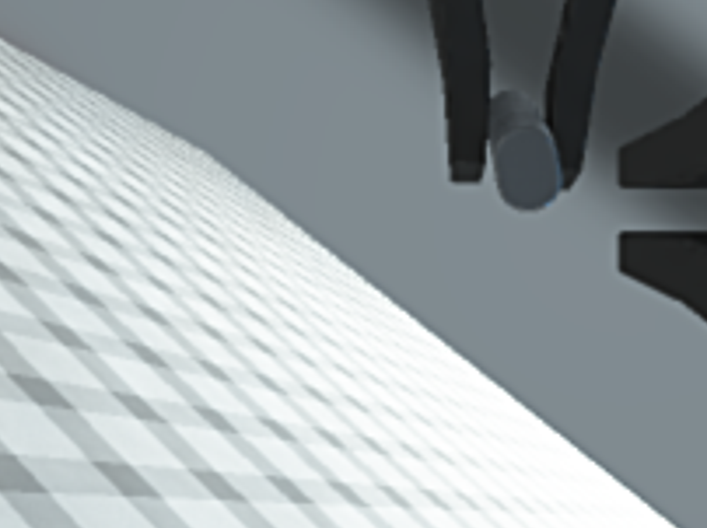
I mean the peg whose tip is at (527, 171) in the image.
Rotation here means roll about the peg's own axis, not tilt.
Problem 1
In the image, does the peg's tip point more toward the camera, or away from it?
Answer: toward

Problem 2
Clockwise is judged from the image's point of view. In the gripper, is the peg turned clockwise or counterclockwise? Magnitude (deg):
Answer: counterclockwise, 15°
